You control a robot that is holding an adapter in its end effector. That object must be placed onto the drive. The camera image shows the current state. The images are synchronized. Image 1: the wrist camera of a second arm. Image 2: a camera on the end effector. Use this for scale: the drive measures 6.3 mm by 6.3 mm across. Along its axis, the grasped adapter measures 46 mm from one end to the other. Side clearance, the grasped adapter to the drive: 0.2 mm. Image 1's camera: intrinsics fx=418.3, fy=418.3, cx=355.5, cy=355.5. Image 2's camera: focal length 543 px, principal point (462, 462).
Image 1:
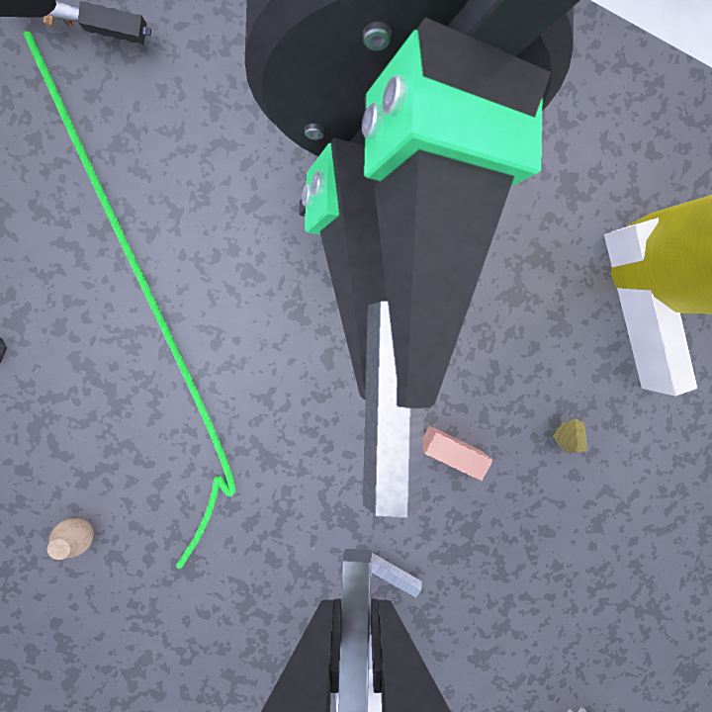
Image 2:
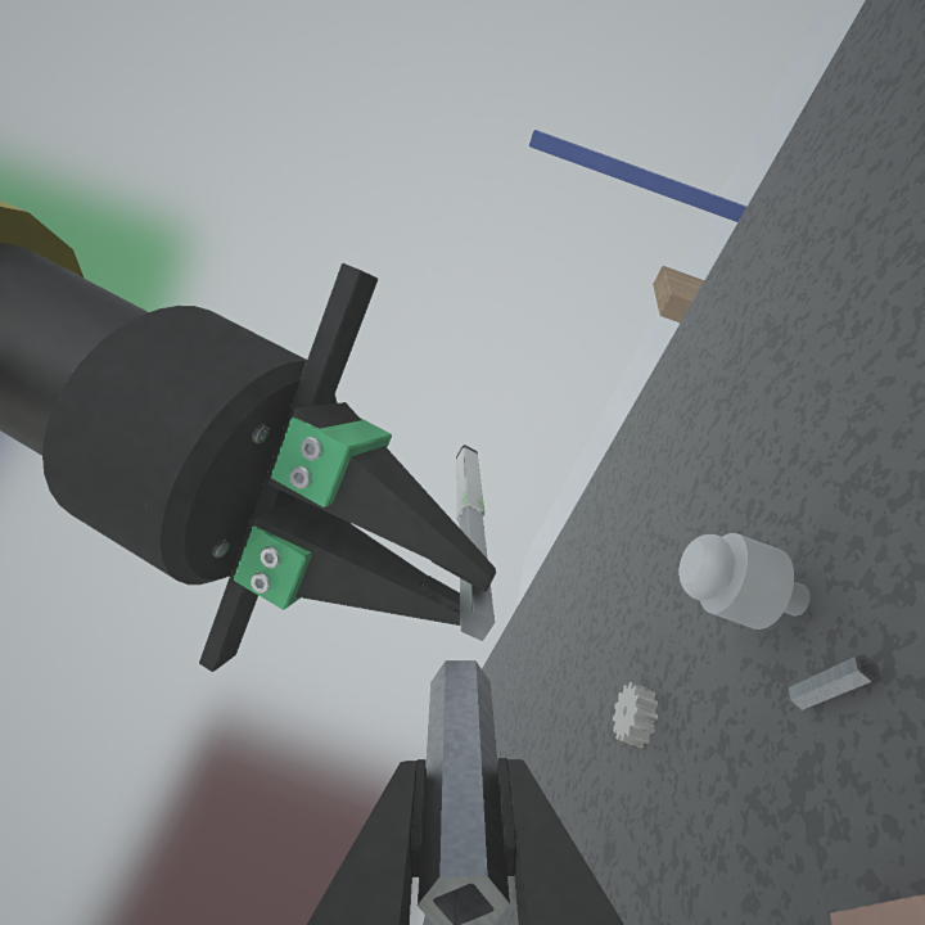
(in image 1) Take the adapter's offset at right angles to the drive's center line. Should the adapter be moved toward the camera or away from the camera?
away from the camera

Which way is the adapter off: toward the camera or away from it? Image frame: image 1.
Toward the camera, 0.9 mm.

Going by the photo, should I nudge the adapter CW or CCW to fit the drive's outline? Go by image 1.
Nudge it 31° CCW.

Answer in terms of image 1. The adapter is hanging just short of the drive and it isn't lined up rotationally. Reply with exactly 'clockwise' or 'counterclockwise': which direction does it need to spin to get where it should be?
counterclockwise

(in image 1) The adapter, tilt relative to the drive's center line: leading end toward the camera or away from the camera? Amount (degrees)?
0 deg

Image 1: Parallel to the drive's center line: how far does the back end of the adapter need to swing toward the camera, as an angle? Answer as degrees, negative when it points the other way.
0
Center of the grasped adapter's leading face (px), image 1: (392, 508)
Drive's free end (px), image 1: (357, 555)
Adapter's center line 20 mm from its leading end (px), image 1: (394, 419)
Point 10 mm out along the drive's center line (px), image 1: (358, 511)
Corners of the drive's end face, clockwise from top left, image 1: (345, 548), (372, 550), (371, 563), (342, 561)
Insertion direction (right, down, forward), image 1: [-0.03, 1.00, -0.02]
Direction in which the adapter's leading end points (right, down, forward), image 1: [-0.03, 1.00, -0.02]
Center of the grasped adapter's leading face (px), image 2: (460, 680)
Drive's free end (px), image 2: (477, 626)
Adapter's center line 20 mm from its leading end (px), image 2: (461, 755)
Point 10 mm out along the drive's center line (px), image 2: (479, 653)
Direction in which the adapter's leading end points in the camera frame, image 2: [-0.01, -0.32, 0.95]
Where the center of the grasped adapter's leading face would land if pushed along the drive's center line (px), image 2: (460, 648)
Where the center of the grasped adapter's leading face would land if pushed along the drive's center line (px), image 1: (390, 559)

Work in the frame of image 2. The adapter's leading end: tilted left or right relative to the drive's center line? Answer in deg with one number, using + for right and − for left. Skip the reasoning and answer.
0

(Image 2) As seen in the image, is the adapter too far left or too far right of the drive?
Too far left

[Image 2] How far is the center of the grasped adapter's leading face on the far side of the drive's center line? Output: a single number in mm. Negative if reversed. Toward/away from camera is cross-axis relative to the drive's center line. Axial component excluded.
6.1

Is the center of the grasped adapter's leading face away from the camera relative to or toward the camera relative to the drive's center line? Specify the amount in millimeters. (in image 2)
6.1 mm away
